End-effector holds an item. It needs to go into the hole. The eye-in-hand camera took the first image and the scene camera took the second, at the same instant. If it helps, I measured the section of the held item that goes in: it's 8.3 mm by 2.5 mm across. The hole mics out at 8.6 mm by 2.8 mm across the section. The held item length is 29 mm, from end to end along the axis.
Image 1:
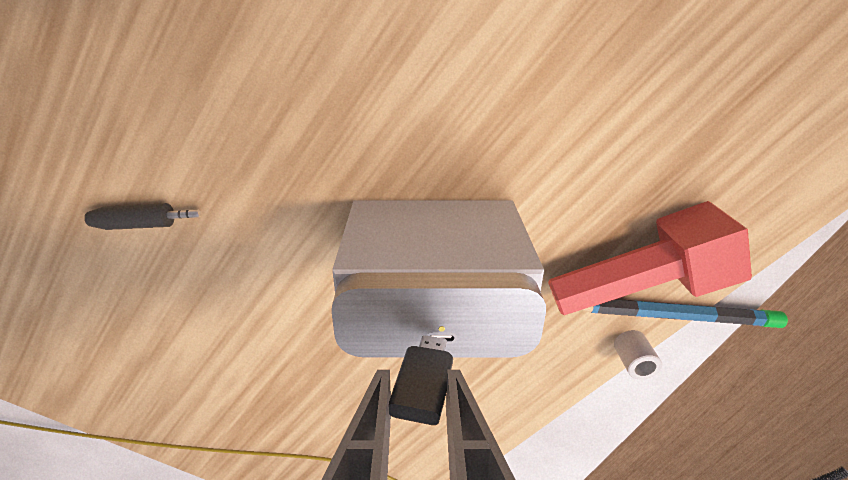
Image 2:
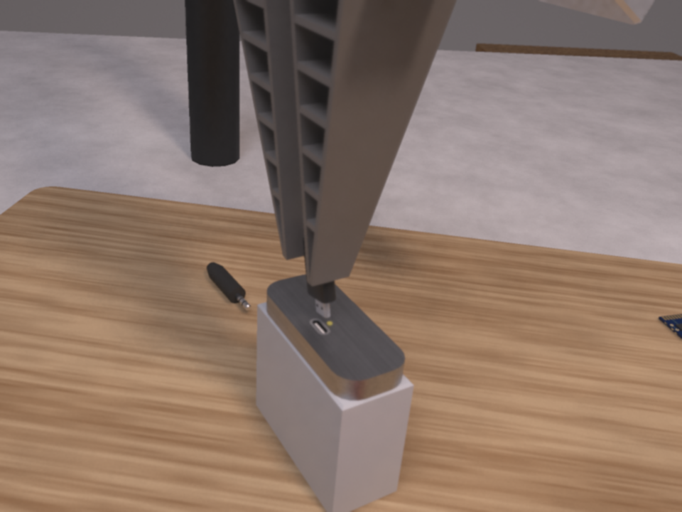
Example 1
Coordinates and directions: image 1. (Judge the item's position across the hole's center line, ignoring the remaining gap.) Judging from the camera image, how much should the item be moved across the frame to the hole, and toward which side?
2.3 mm toward the right
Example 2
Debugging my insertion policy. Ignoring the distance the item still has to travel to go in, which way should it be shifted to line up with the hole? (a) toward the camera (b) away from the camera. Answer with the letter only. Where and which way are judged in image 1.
b
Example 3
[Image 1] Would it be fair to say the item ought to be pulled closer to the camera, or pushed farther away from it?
pushed
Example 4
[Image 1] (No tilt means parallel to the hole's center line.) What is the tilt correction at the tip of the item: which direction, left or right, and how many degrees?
Left, 13°
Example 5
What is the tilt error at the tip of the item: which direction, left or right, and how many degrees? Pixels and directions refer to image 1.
Right, 13°
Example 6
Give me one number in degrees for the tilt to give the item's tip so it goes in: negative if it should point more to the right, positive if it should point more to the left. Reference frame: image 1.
+13°
